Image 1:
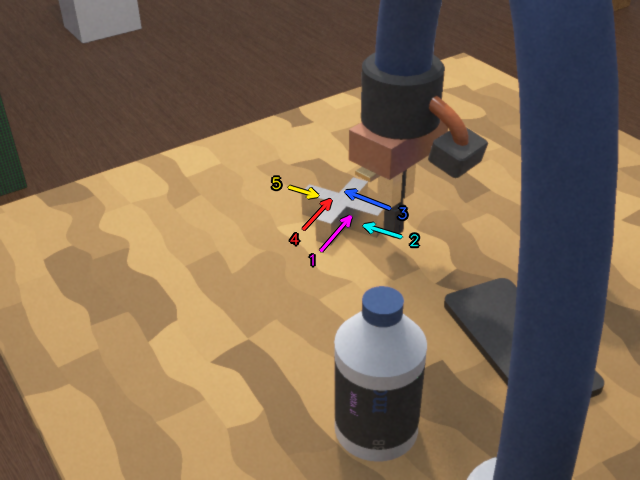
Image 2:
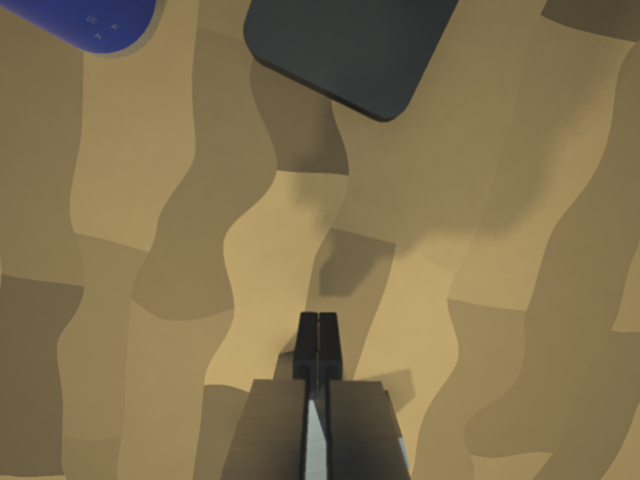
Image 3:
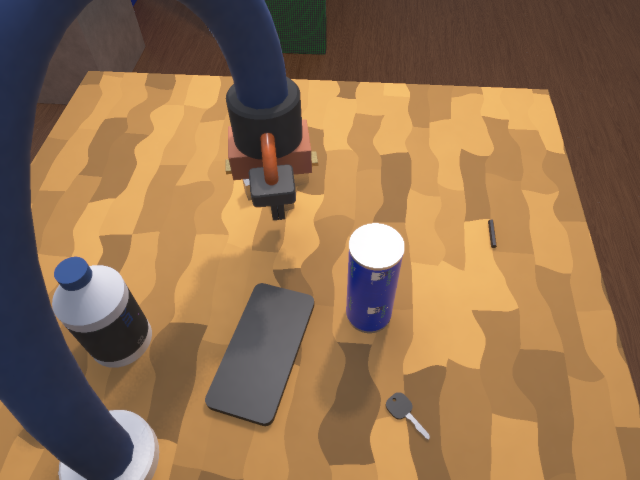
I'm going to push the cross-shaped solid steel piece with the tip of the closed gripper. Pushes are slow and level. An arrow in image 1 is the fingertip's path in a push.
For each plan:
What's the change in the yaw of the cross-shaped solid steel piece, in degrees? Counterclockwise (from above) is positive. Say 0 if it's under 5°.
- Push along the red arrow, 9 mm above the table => -39
